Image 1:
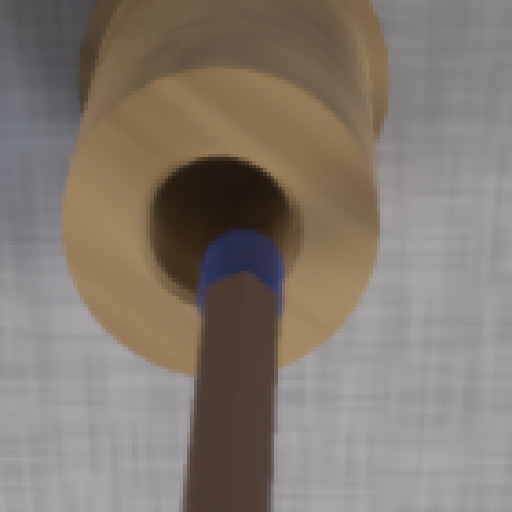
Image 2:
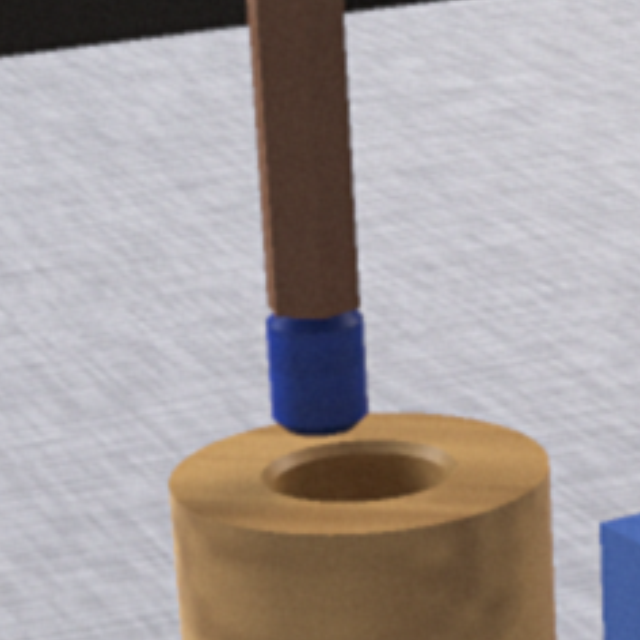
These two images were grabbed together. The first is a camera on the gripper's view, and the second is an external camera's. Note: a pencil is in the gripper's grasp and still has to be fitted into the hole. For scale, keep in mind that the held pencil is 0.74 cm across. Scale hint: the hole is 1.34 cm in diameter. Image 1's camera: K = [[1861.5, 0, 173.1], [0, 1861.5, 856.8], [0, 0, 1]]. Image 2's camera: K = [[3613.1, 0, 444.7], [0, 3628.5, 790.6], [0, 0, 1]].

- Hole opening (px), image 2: (359, 470)
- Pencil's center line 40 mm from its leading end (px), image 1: (226, 491)
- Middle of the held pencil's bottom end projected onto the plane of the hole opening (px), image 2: (323, 468)
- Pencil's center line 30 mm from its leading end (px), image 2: (296, 27)
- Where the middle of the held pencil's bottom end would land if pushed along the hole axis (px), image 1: (244, 250)
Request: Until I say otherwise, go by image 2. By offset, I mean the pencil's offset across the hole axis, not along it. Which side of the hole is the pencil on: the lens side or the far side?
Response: the far side
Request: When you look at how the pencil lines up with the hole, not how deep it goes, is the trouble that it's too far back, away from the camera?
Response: Yes
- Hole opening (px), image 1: (220, 232)
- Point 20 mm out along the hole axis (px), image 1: (211, 330)
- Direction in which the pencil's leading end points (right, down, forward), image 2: [0.04, 0.92, 0.40]
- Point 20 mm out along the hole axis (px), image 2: (343, 210)
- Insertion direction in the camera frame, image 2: [0.05, 0.92, 0.40]
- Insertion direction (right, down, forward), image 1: [0.06, -0.66, 0.75]
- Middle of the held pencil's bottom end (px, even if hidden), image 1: (243, 266)
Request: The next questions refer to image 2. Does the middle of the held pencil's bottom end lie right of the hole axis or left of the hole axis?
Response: Left
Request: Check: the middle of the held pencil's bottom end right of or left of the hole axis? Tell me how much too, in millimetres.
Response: Left, 2.7 mm
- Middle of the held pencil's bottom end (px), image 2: (320, 426)
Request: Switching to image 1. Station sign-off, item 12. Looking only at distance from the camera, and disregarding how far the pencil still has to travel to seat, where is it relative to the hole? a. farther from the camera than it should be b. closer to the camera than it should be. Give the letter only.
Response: a
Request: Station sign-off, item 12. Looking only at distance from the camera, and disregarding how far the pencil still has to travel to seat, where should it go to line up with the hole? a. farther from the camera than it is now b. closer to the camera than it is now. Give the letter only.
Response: b
